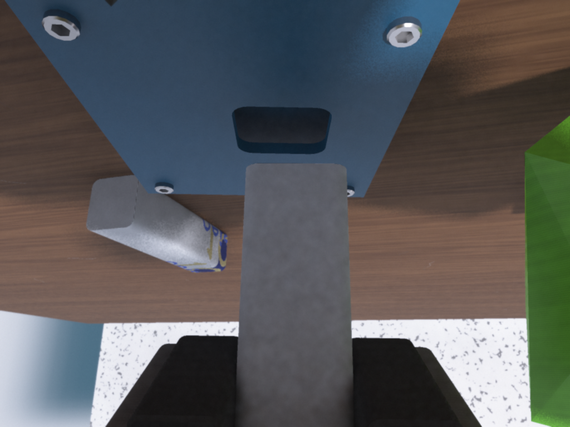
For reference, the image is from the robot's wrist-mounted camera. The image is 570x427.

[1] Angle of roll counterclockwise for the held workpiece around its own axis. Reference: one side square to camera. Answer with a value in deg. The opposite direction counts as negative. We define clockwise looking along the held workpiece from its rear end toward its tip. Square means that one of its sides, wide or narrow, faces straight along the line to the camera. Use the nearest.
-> 0
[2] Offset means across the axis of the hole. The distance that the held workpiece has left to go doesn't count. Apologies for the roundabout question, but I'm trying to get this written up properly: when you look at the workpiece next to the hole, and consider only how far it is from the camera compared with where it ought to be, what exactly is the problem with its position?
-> It's too close to the camera
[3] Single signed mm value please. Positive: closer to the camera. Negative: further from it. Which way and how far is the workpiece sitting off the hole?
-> 2.3
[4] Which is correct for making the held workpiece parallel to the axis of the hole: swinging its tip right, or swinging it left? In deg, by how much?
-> 0°
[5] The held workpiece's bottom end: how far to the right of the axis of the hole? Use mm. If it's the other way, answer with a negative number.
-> +2.7
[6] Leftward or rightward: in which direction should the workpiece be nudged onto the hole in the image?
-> Leftward
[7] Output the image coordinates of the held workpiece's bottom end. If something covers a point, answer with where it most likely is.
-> (296, 183)
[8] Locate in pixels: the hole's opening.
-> (281, 132)
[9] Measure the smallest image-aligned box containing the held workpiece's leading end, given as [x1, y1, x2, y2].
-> [244, 162, 348, 200]
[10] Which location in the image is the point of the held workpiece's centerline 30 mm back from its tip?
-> (294, 361)
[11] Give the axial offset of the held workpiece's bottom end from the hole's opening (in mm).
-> 11.3 mm
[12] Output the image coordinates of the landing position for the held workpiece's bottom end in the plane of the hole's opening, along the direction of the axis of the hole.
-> (296, 126)
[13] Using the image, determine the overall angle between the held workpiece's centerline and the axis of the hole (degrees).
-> 0°
